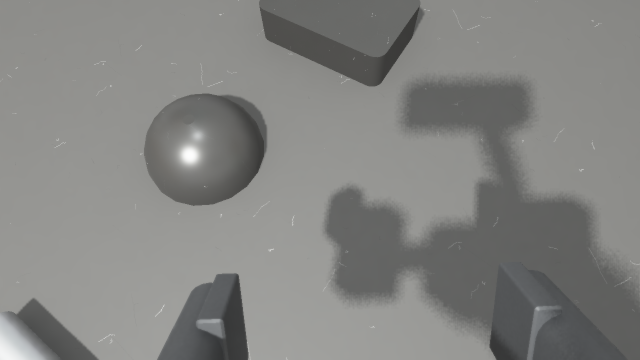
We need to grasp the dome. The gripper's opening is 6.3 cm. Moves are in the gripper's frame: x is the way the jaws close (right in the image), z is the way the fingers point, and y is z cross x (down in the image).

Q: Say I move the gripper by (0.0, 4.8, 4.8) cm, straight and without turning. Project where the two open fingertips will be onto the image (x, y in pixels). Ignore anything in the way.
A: (276, 339) and (433, 333)

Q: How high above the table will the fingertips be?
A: 3.0 cm

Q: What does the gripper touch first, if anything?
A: Nothing
